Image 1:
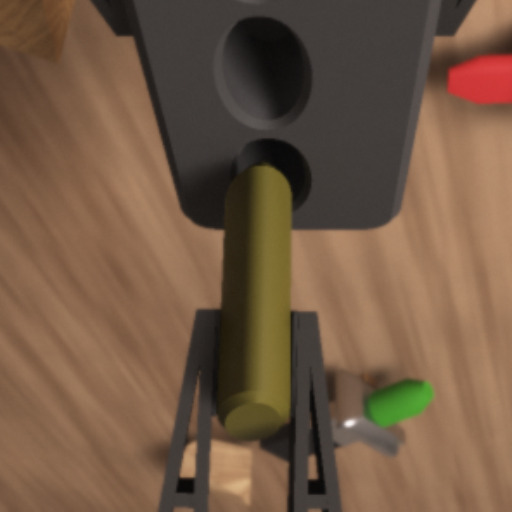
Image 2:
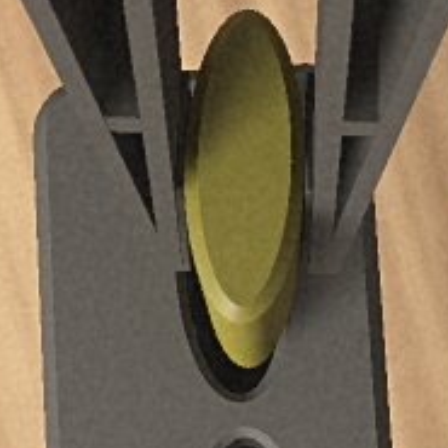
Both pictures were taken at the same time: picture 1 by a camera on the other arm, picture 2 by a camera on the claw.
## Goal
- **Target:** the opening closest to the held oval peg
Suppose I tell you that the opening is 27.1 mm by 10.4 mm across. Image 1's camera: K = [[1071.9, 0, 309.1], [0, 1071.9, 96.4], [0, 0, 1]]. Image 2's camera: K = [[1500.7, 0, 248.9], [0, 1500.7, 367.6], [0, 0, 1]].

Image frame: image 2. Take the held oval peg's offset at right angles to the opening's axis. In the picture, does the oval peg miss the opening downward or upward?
It misses upward in the picture.

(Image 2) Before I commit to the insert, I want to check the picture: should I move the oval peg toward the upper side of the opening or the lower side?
Move it toward the lower side in the picture.

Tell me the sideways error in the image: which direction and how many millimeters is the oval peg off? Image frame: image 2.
Right, 1.9 mm

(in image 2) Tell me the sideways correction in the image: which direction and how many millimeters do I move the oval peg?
Left, 1.9 mm

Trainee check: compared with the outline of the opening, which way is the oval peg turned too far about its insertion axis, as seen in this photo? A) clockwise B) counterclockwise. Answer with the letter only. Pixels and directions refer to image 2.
A
